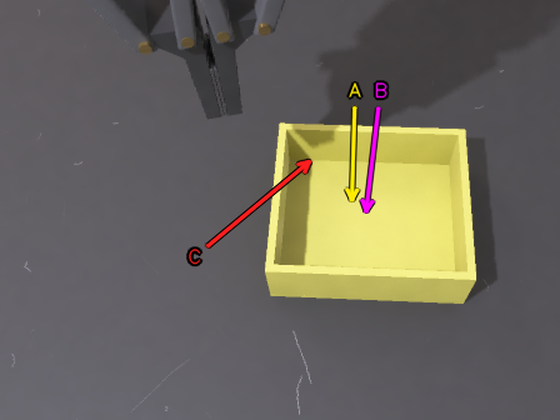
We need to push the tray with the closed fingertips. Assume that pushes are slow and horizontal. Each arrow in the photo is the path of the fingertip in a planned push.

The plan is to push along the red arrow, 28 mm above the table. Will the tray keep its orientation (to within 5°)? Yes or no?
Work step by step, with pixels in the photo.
The push goes from [208, 245] to [309, 161].
In the photo, it goes mostly right.
The center of mass is at [368, 215]. Projected to the push's height, it's at [370, 201].
The push's line passes above the center of mass.
Pushing right, above the center of mass, turns it clockwise.
Answer: No
